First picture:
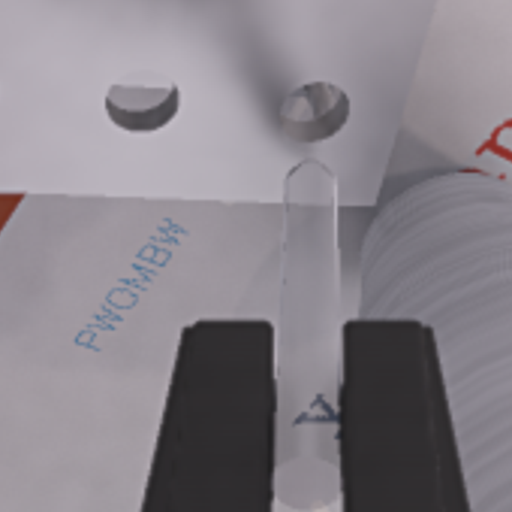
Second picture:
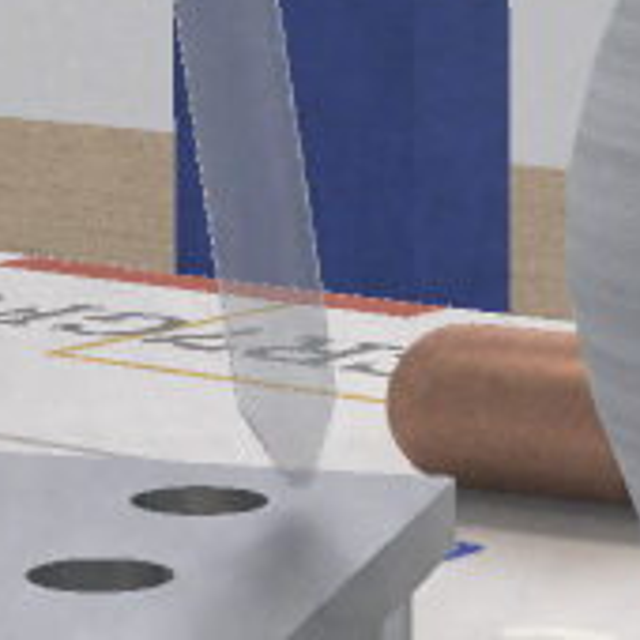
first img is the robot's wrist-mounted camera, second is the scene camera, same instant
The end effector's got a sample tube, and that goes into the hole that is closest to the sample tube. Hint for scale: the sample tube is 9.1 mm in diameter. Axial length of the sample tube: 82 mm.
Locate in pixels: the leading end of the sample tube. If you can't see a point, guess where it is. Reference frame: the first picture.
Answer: (310, 161)
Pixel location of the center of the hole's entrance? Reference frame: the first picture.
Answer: (315, 112)
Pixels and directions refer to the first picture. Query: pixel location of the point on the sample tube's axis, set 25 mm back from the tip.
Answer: (309, 237)
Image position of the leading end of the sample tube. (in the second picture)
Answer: (300, 482)
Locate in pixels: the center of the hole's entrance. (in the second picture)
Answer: (199, 500)
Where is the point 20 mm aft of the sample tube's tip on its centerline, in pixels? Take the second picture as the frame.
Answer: (268, 276)
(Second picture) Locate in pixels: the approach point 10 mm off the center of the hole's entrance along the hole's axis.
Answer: (199, 390)
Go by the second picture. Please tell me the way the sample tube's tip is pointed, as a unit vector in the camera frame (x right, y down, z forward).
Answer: [0.16, 0.96, 0.22]
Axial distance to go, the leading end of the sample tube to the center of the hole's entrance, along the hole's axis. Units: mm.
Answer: 2.0 mm
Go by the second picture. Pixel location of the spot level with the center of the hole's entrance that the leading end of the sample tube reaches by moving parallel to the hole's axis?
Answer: (300, 504)
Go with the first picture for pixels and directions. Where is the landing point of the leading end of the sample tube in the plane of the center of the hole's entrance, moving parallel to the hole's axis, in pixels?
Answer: (308, 155)
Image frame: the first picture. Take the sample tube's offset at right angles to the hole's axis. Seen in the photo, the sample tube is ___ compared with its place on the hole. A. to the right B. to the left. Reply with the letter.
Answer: B
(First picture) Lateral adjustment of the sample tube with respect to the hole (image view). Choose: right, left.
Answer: Right
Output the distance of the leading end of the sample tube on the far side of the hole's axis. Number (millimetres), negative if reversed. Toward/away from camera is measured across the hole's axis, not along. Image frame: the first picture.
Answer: +8.4
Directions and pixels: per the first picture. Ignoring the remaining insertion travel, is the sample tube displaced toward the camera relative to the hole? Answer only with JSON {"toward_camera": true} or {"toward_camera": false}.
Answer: {"toward_camera": false}
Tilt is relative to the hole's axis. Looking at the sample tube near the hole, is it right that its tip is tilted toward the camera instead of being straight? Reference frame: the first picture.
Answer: No
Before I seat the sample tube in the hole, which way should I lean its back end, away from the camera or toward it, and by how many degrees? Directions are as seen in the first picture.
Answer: Away from the camera, by 11 degrees.
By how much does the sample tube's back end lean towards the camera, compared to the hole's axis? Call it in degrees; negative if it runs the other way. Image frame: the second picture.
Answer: +13
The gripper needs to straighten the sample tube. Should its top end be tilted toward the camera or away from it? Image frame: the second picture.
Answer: away
